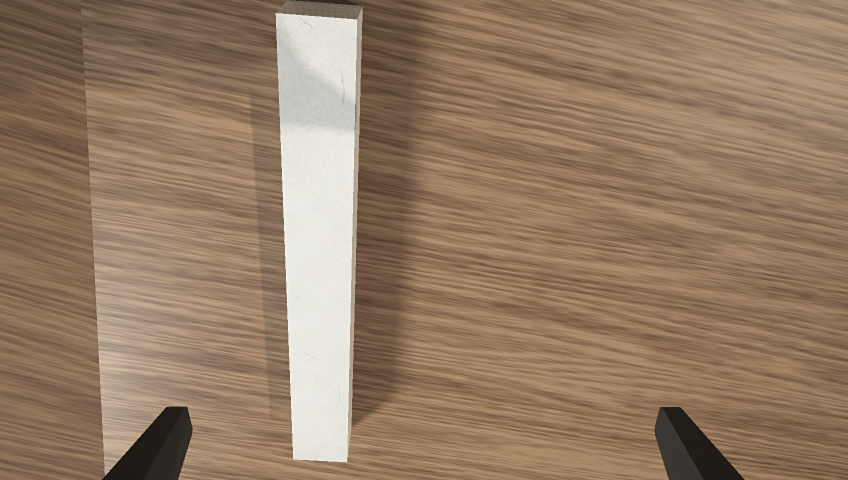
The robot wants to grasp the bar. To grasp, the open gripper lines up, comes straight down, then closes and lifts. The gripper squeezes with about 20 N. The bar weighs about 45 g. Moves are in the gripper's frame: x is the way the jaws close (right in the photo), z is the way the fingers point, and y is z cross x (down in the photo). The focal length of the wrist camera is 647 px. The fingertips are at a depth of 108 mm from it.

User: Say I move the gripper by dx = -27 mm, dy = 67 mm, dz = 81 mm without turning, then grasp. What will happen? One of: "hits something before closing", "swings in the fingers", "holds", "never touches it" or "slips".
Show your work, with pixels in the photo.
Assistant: Open fingertips: [222, 378] and [460, 378]
Their height above the table: 19 mm
Way in: clear.
Between the pads: nothing. They close 2 mm short of it.
Answer: never touches it

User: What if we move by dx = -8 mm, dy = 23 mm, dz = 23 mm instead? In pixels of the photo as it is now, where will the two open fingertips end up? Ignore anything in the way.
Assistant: [207, 416] and [569, 416]

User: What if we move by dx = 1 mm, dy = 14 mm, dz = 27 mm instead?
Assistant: [245, 367] and [610, 368]
